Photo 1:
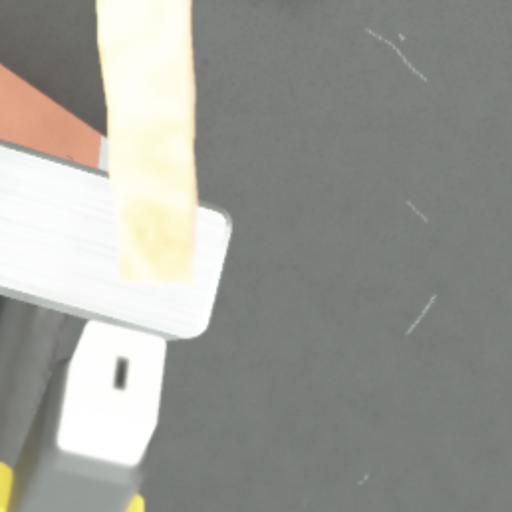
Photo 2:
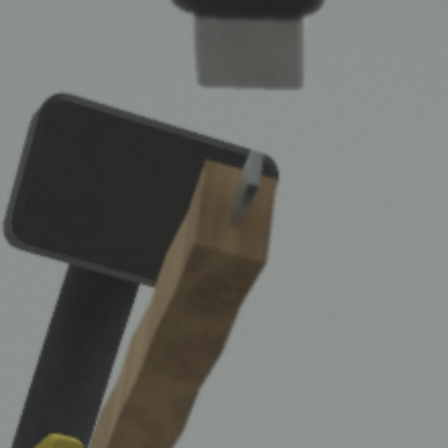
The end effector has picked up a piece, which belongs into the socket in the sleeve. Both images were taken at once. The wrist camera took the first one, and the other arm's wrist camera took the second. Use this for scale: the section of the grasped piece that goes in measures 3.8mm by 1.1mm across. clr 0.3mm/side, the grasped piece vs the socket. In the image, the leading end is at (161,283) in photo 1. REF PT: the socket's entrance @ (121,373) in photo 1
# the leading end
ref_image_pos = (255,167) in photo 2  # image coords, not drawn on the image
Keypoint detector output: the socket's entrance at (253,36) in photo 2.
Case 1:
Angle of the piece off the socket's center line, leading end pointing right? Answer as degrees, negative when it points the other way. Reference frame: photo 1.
17

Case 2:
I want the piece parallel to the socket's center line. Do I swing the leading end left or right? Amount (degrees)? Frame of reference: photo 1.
Left, 17°

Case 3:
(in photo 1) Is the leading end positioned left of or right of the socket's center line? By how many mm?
Left, 0.1 mm

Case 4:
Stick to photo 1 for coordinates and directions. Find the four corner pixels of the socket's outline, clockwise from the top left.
(115,353), (131,357), (126,393), (110,389)

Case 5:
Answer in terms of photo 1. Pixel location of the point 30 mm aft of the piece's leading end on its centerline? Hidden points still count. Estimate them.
(148,44)

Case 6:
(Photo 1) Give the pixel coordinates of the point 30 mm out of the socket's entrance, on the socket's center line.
(208,181)

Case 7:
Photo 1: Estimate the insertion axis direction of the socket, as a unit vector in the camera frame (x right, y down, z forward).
[-0.33, 0.52, 0.79]

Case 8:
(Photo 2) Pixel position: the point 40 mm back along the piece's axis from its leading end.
(144,411)

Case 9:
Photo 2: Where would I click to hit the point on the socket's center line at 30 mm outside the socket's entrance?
(259,277)

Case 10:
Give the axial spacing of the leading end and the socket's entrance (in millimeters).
15.1 mm

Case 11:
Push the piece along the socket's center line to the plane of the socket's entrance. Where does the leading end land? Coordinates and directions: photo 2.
(252,36)

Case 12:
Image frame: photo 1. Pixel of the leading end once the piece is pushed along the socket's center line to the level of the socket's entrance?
(120,373)

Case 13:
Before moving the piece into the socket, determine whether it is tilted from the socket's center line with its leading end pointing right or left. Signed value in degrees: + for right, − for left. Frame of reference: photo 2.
17
